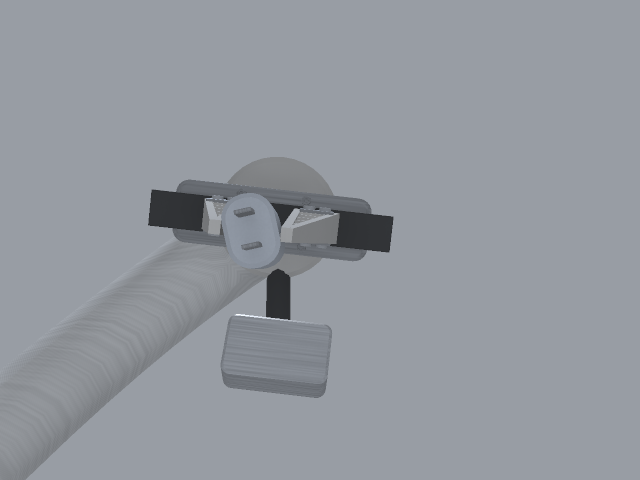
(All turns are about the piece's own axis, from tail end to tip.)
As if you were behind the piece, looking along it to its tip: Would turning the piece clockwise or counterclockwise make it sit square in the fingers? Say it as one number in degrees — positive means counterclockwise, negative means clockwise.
19
